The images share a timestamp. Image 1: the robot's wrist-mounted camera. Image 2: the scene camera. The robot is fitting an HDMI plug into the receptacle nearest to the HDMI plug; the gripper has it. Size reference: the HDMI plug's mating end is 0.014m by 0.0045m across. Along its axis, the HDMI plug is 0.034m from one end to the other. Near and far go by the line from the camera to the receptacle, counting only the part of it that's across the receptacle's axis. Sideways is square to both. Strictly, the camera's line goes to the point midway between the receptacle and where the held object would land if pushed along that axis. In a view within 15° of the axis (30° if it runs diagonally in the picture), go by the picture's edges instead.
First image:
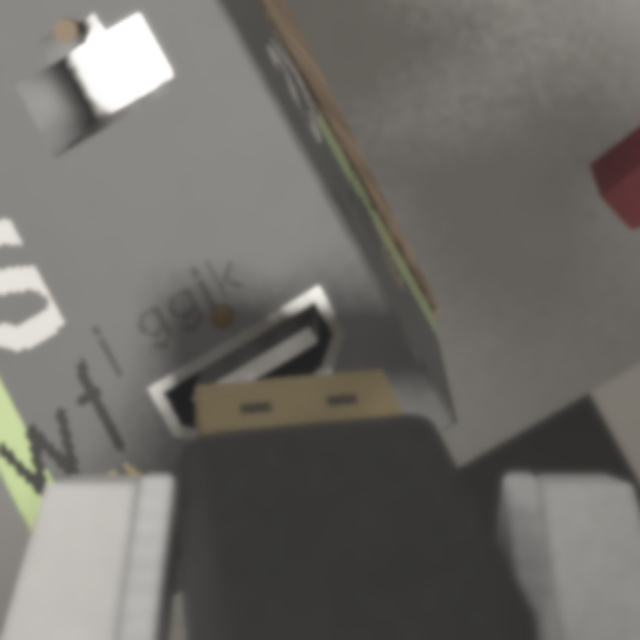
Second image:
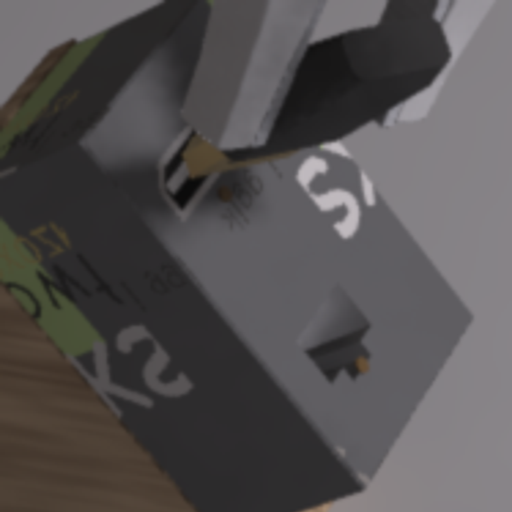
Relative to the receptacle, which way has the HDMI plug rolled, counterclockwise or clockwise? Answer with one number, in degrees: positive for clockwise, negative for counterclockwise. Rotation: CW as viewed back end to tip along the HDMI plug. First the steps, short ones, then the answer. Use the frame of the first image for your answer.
Across its tip, its midline runs from (195, 415) to (381, 398)
Matched to the receptacle, that would run from (208, 462) to (369, 352)
So it's rolled about 30° clockwise
Final answer: 30
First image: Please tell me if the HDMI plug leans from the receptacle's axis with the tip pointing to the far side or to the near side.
near side
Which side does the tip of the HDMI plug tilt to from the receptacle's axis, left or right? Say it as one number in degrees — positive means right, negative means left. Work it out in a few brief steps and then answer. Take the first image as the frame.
Tip at (290, 406)
20 mm back along its center line: (341, 580)
If it were straight, that would be at (275, 565)
The difference has a component of 68.3 px right
At about 17.58 px/mm, that's 68.3 / 17.58 = 3.9 mm
Its back end leans asin(3.9 / 20) = 11° that way, so its tip points left
Final answer: -11
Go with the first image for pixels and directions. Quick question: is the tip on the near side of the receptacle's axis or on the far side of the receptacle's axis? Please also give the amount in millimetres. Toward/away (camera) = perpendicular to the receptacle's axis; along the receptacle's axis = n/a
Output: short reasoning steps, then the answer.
The first image: tip at (290, 406), receptacle at (253, 373)
The second image: tip at (232, 149), receptacle at (195, 159)
Let g be the gap along the axis, d the offset away from the first image's camera, and s the offset to the right in the first image
s ≈ 3.1 mm
In the first image it looks 1.7 mm out along the axis: 0.38 g + 0.92 d - 0.04 s = 1.7
In the second image it looks 4.2 mm out along the axis: 0.74 g + 0.21 d - 0.64 s = 4.2
Solving: g = 8.8 mm, d = -1.7 mm
Final answer: 1.7 mm to the near side
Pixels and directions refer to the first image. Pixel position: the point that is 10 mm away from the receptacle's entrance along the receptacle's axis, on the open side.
(243, 430)
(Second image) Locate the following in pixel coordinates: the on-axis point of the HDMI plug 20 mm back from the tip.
(328, 90)
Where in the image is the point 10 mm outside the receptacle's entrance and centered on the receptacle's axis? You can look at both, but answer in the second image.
(254, 133)
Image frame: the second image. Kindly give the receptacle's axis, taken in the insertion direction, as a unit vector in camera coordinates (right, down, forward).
[-0.80, 0.21, 0.57]
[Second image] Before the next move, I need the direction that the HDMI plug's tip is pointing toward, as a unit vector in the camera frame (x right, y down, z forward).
[-0.67, 0.22, 0.71]
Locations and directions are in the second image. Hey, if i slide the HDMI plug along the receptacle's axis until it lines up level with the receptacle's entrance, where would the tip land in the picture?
(179, 173)
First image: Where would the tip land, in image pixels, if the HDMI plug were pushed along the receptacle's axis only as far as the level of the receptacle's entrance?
(294, 357)
